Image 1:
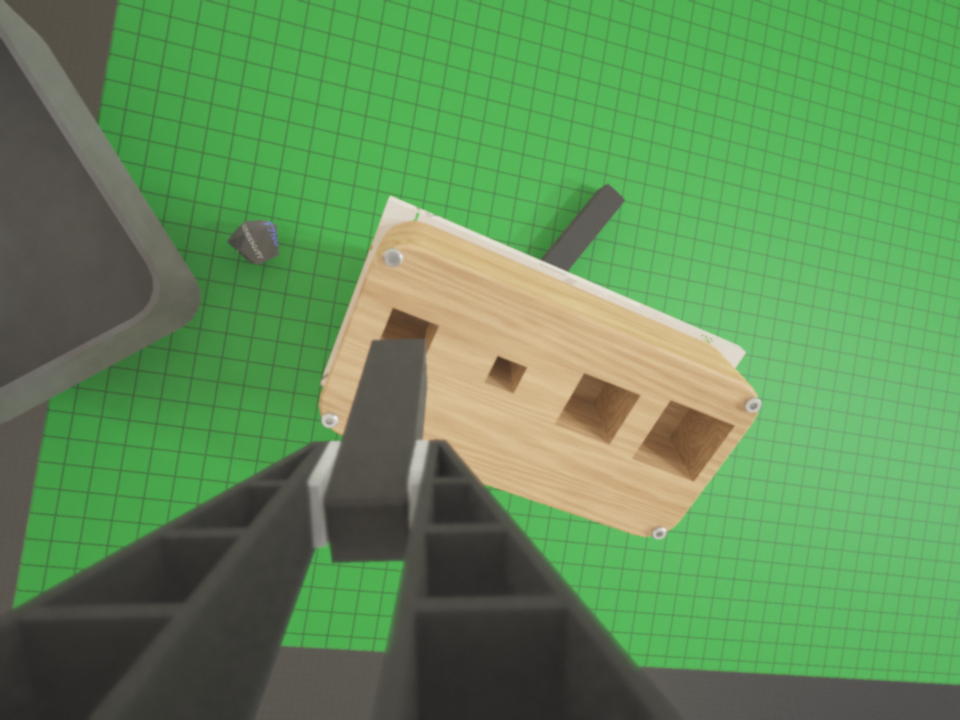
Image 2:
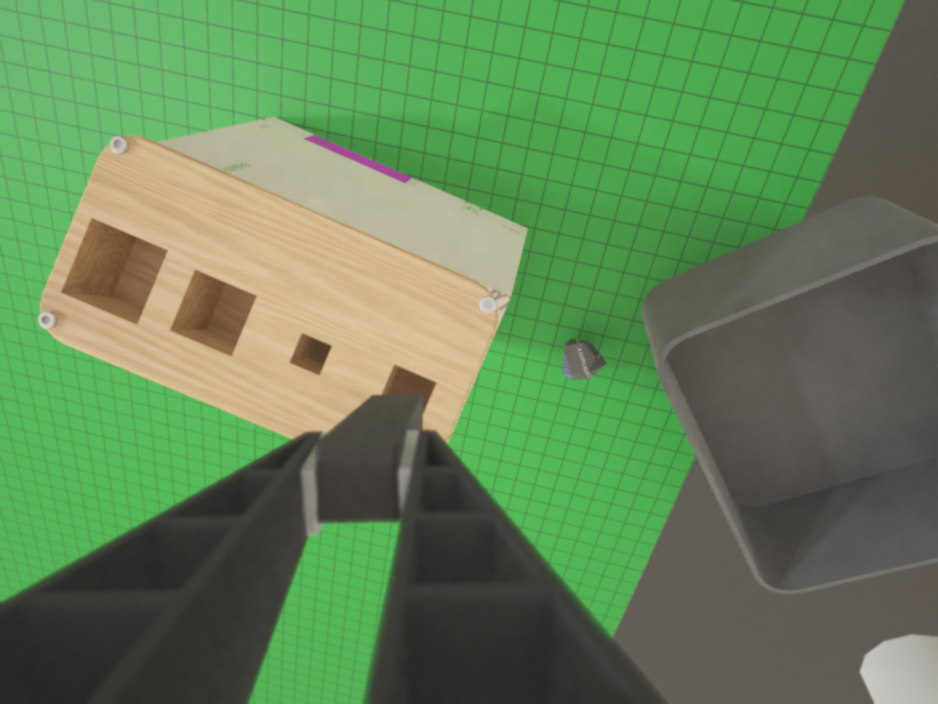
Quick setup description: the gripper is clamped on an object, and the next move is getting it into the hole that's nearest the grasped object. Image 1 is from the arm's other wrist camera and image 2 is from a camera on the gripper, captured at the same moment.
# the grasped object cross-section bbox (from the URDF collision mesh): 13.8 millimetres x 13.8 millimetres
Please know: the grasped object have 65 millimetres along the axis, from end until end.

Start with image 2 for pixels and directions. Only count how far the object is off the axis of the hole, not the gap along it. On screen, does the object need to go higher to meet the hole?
Yes
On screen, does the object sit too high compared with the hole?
No
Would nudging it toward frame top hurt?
No
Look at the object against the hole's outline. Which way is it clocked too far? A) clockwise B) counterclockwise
B
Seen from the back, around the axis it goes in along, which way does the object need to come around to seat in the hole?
Clockwise
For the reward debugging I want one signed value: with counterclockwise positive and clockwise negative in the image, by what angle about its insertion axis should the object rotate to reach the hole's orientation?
-24°
